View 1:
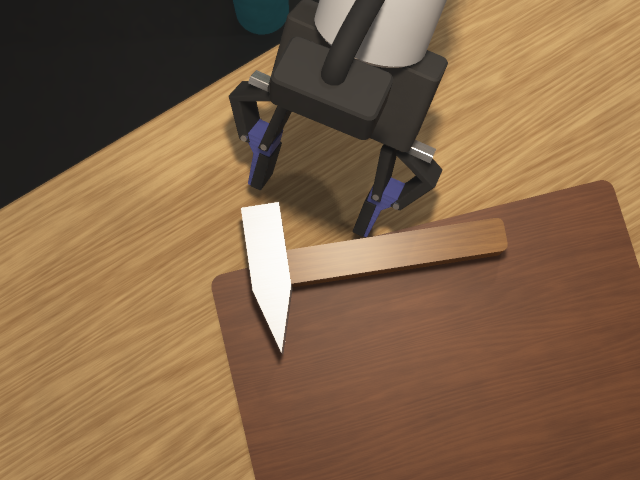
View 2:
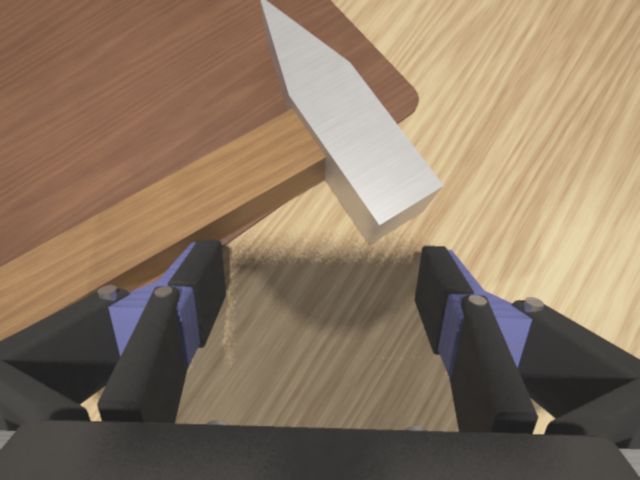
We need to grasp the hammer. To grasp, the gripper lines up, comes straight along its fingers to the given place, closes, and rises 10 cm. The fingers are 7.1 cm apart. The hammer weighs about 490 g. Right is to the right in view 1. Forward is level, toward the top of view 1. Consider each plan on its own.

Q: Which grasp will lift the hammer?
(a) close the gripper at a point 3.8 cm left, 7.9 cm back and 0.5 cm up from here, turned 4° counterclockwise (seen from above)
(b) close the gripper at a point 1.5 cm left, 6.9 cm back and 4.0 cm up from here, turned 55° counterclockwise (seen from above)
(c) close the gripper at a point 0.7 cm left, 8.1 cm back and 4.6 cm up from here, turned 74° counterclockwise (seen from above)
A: (a)
